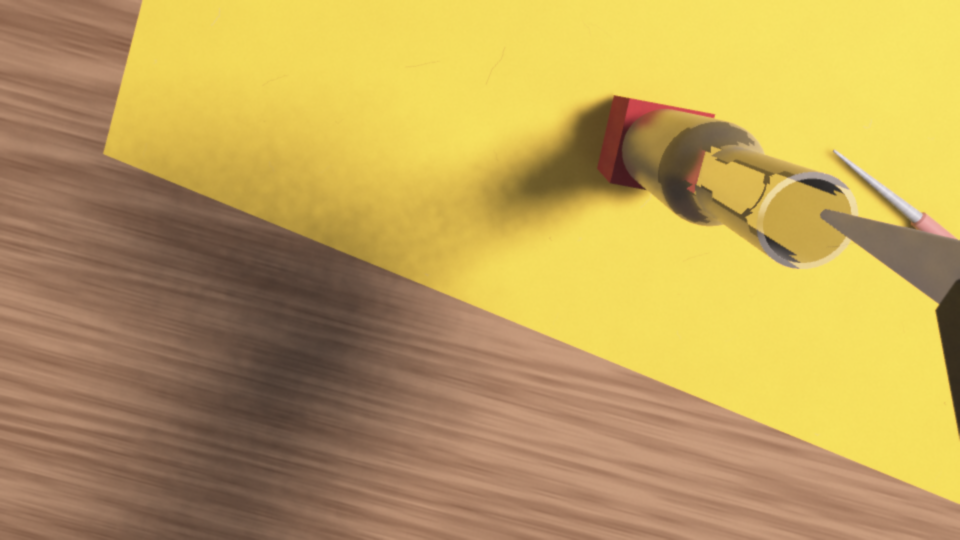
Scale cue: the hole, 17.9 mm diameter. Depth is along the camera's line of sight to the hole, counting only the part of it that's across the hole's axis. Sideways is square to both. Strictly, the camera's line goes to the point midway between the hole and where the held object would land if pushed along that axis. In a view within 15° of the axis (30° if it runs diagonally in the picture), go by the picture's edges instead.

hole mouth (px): (807, 221)
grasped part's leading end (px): (825, 214)
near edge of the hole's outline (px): (769, 203)
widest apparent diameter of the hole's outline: 92 px
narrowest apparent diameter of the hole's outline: 81 px
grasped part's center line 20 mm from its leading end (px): (875, 237)
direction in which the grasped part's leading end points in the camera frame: [0.06, -0.27, 0.96]
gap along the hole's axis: 10.7 mm
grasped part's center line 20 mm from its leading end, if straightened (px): (876, 237)
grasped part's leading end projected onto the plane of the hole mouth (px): (804, 204)

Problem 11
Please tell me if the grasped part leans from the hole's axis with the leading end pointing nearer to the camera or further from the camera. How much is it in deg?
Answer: 0 degrees

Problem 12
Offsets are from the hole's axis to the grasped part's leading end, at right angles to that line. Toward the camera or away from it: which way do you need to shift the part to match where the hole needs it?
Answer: Away

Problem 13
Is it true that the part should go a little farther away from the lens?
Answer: Yes

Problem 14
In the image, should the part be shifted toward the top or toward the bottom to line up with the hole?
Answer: Toward the bottom

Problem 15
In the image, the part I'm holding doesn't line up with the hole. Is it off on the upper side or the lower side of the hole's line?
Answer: upper
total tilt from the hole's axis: 0 degrees
